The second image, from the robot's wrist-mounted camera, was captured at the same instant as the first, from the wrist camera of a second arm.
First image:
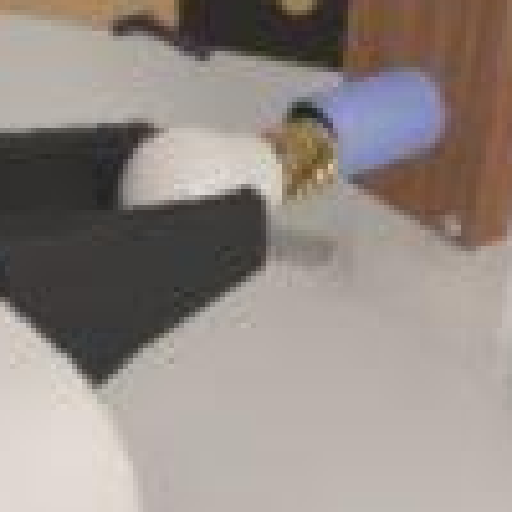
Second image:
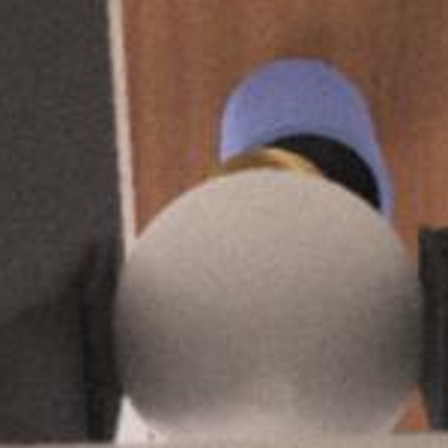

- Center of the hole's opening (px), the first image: (310, 142)
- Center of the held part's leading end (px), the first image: (315, 153)
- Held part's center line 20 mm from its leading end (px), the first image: (247, 178)
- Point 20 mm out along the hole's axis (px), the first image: (242, 163)
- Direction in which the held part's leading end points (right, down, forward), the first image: [0.78, -0.37, 0.51]
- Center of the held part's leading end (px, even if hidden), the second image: (265, 213)
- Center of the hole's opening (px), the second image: (305, 206)
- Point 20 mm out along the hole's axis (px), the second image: (312, 267)
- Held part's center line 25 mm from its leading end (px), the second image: (268, 287)
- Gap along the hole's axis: 2.5 mm
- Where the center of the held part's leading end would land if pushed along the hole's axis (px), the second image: (265, 206)
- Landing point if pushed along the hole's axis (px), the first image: (324, 150)
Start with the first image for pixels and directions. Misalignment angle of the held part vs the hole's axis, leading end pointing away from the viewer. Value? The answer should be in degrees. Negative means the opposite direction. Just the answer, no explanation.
-1
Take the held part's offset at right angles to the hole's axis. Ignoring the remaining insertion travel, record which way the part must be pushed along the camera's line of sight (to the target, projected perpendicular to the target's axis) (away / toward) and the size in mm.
Away, 3.9 mm
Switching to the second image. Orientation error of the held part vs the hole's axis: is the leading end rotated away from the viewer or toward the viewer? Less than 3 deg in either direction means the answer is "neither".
neither
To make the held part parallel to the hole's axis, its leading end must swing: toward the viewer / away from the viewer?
Toward
